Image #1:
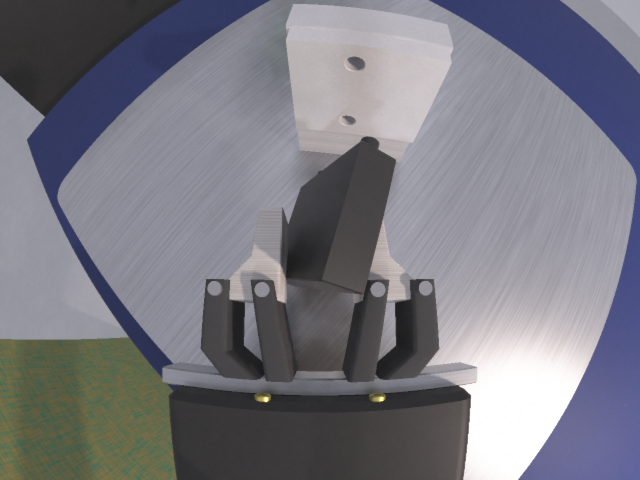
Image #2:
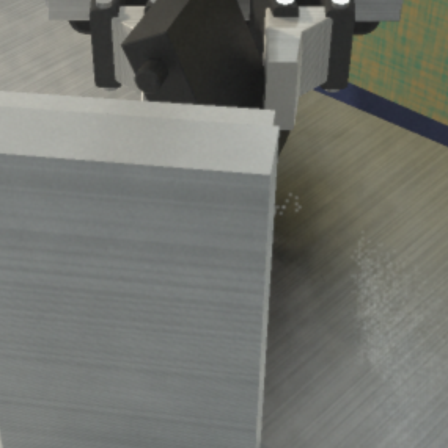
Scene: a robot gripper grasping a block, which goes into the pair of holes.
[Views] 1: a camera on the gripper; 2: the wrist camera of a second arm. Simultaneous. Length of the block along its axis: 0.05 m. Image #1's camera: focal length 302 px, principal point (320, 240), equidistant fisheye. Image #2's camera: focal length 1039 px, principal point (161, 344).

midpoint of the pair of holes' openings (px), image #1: (350, 95)
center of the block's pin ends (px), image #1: (344, 159)
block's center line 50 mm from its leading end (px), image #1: (307, 285)
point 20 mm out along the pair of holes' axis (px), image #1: (347, 132)
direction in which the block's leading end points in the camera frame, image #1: [0.28, -0.93, 0.23]
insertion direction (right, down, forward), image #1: [0.12, -0.96, 0.25]
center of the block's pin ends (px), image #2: (177, 149)
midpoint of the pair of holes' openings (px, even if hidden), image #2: (155, 212)
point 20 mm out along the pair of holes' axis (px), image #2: (170, 162)
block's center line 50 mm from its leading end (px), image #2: (236, 54)
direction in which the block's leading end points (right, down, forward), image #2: [-0.34, 0.66, -0.67]
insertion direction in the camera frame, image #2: [-0.18, 0.69, -0.70]
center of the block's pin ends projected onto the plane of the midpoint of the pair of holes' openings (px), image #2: (155, 224)
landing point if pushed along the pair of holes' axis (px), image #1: (350, 100)
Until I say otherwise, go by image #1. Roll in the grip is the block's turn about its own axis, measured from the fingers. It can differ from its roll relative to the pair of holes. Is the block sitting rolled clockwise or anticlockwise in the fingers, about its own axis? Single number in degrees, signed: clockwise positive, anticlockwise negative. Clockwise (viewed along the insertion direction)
+24
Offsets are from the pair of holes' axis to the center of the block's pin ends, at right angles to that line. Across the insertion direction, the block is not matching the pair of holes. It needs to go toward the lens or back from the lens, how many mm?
Toward the lens, 3 mm.
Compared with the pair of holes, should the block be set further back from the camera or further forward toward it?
Further forward
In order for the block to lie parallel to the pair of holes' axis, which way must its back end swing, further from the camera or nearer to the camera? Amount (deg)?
0°
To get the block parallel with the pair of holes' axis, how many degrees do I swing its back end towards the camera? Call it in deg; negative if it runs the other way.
0
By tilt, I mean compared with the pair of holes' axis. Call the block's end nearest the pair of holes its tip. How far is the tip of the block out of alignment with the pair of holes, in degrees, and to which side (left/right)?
10 degrees, right
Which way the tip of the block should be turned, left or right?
It should be turned to the left.
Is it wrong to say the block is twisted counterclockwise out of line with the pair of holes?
Yes
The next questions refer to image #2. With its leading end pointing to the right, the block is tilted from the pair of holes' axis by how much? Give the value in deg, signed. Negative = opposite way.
-9
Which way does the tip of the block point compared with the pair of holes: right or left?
Left
